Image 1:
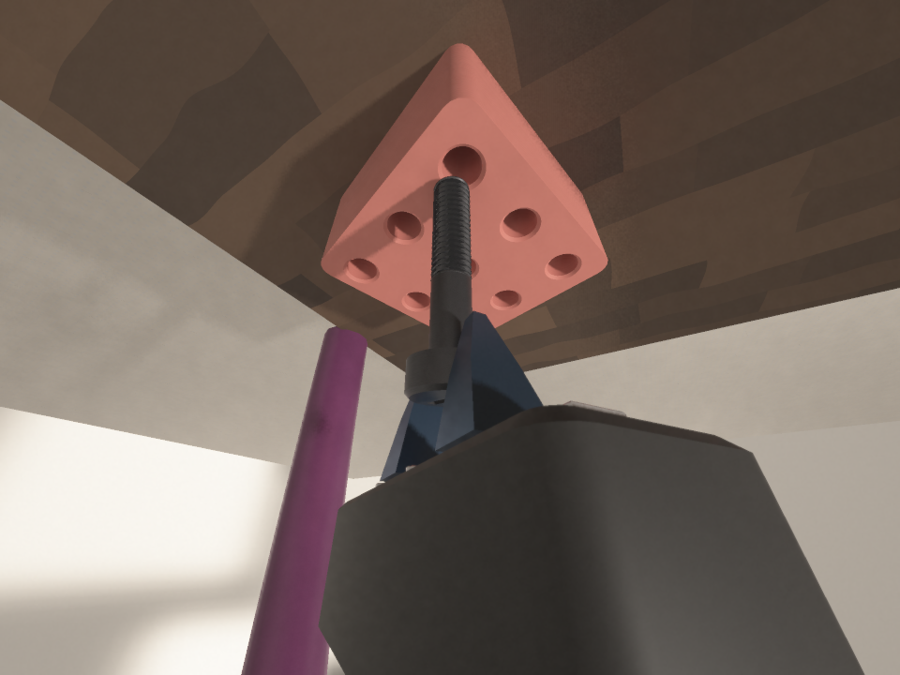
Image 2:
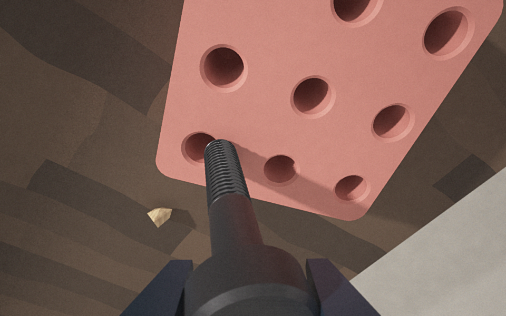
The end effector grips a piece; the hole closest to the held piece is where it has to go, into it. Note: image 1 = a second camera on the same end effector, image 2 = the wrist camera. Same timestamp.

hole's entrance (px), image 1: (462, 169)
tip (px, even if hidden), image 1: (451, 190)
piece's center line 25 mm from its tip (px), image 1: (451, 226)
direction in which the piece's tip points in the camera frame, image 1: [0.01, -0.92, 0.38]
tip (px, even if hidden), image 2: (220, 153)
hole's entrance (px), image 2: (201, 150)
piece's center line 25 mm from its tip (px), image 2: (223, 173)
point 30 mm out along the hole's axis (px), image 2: (194, 178)
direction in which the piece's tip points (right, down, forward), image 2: [-0.18, -0.45, 0.87]
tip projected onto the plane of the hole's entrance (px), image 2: (220, 150)
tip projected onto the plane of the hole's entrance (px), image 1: (451, 187)
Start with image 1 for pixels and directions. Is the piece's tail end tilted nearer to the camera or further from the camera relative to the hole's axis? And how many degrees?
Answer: 10.3 deg further
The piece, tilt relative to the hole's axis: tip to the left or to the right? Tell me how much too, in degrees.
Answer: 0.7 deg right
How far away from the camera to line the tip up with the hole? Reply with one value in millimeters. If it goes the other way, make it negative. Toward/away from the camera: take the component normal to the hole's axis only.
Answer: -9.7
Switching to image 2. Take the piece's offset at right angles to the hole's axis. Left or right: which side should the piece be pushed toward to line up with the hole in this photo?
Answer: left
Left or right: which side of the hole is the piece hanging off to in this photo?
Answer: right
